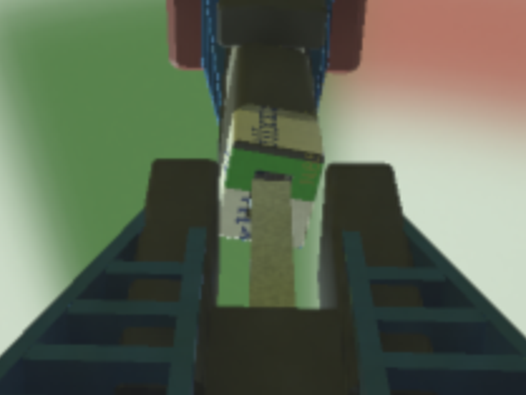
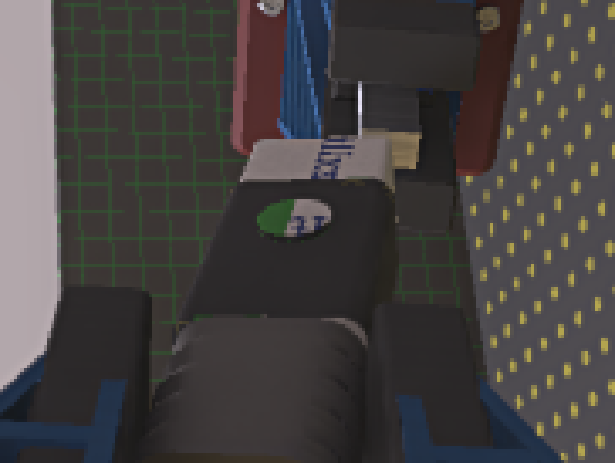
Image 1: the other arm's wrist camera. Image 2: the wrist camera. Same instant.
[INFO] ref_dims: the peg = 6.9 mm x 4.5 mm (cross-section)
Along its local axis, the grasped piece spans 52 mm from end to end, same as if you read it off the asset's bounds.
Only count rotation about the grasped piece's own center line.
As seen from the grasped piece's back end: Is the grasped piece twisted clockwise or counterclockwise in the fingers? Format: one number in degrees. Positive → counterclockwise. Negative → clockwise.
+9.5

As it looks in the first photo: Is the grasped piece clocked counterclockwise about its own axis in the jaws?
no

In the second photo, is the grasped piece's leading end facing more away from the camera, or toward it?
away
